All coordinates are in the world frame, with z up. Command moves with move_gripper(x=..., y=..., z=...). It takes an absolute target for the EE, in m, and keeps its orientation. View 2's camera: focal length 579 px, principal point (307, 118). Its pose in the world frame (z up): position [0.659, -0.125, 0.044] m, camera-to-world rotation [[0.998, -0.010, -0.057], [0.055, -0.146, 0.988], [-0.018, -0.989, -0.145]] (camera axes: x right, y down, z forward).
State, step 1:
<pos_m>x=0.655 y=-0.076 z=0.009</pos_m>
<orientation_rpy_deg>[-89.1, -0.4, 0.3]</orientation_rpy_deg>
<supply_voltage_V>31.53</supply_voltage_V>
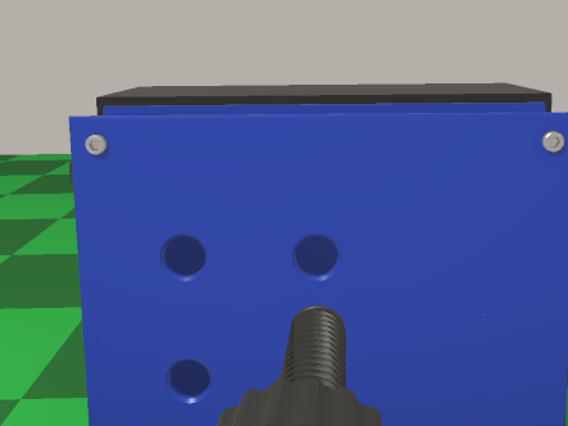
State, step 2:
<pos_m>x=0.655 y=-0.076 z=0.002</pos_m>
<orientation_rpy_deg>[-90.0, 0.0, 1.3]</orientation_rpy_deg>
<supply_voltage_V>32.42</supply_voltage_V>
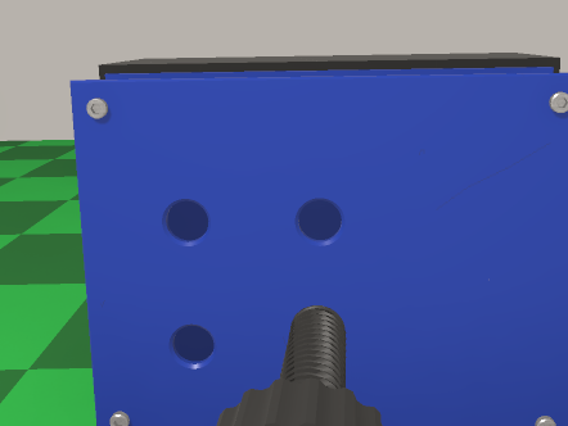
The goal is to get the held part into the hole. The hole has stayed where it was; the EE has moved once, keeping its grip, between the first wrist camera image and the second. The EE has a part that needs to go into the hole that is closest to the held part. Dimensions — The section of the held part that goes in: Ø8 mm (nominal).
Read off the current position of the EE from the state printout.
x=0.655 y=-0.076 z=0.002
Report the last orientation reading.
[-90.0, 0.0, 1.3]
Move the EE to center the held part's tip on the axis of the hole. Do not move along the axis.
move_gripper(x=0.655, y=-0.076, z=0.006)
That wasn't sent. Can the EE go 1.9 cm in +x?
move_gripper(x=0.674, y=-0.076, z=0.002)
